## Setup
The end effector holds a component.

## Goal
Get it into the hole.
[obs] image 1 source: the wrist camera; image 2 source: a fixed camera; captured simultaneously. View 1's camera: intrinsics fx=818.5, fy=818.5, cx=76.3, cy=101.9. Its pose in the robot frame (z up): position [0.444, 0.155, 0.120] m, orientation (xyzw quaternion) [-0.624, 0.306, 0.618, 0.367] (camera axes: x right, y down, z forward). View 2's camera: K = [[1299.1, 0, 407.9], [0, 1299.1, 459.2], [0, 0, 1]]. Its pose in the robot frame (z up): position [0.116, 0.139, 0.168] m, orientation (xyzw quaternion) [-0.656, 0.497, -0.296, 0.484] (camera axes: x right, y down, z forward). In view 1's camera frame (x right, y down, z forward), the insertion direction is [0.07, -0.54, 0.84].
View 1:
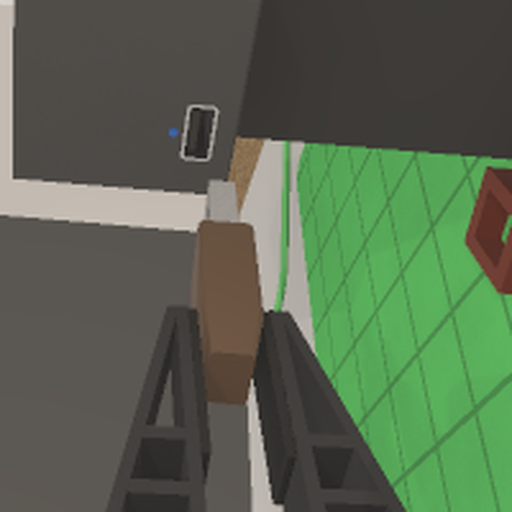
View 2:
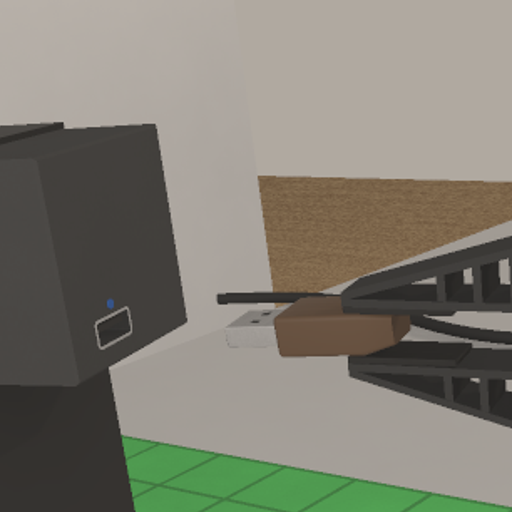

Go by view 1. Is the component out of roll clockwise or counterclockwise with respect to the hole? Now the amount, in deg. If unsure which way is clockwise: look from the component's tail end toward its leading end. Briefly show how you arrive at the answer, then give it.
Across its leading end, its midline runs from (205, 206) to (231, 208)
Matched to the hole, that would run from (205, 205) to (231, 208)
So it's rolled about 2° counterclockwise
Answer: Counterclockwise, 2°
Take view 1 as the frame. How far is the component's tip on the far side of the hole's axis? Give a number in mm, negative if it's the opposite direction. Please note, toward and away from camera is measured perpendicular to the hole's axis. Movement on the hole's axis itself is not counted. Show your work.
View 1: leading end at (218, 207), hole at (199, 133)
View 2: leading end at (238, 328), hole at (114, 327)
Let g be the gap along the axis, d the offset away from view 1's camera, and s the offset to the right in view 1
s ≈ 2.1 mm
In view 1 it looks 13.1 mm out along the axis: 0.58 g + 0.82 d - 0.01 s = 13.1
In view 2 it looks 25.6 mm out along the axis: 0.84 g - 0.48 d + 0.26 s = 25.6
Solving: g = 27.8 mm, d = -3.6 mm
Answer: -3.6
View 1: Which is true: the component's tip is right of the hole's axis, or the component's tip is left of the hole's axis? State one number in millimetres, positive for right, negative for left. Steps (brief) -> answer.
Leading end at (218, 207), hole at (199, 133)
Gap along the axis ≈ 27.8 mm
Pushed straight in, it lands at (208, 118)
Its miss has a component of 10.6 px right
Scale that way ≈ 4.95 px/mm
Offset = 10.6 / 4.95 = 2.1 mm
Answer: 2.1
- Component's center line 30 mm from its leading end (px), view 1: (226, 341)
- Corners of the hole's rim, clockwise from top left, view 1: (190, 107), (215, 109), (207, 159), (183, 157)
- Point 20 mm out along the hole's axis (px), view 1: (204, 195)
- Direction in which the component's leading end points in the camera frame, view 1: [0.10, -0.54, 0.84]
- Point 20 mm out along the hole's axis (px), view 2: (196, 327)
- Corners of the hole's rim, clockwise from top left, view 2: (96, 324), (127, 308), (131, 330), (100, 347)
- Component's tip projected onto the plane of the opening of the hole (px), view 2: (124, 328)
